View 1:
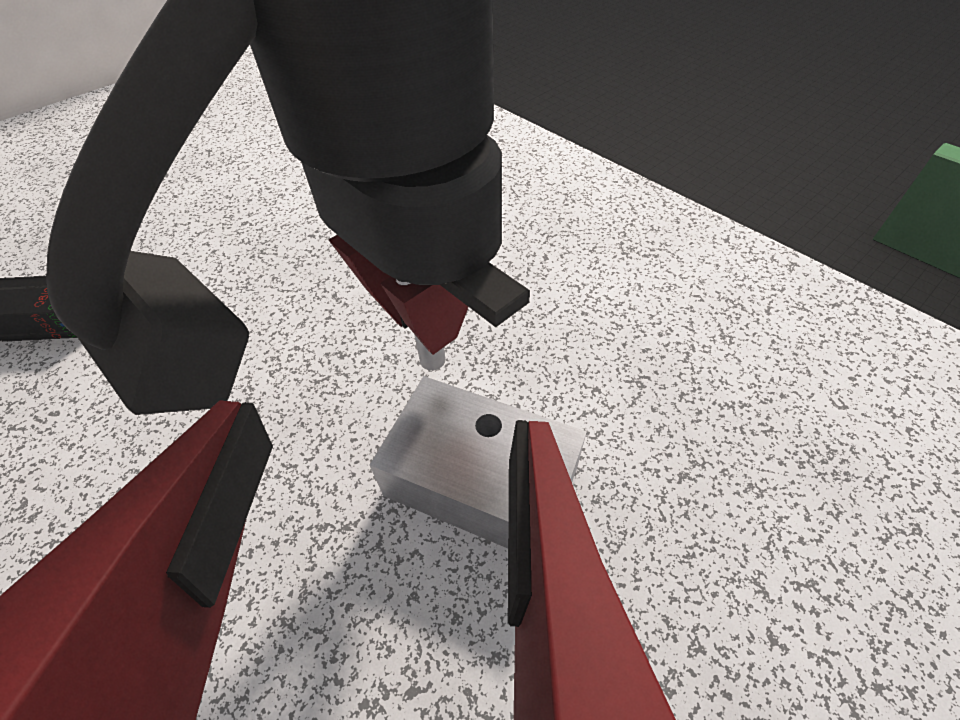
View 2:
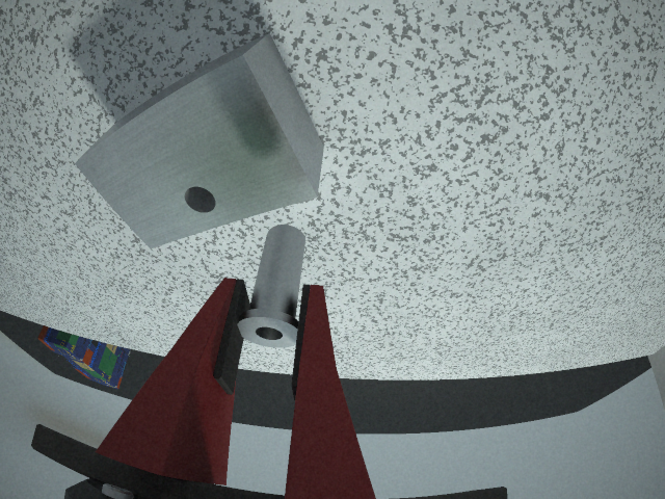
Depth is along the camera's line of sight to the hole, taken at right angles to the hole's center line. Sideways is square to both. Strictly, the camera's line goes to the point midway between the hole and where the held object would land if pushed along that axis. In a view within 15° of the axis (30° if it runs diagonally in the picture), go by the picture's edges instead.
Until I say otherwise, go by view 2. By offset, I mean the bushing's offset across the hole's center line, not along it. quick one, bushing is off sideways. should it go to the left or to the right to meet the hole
to the left
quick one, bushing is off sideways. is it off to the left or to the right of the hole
to the right
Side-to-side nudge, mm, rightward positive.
-28.6 mm
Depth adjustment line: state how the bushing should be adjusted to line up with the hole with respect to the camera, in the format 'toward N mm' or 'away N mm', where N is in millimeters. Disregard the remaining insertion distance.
away 14.1 mm
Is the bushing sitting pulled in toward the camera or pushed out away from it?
Pulled in toward the camera, 14.1 mm.
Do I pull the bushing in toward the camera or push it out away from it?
Push it out away from the camera, 14.1 mm.
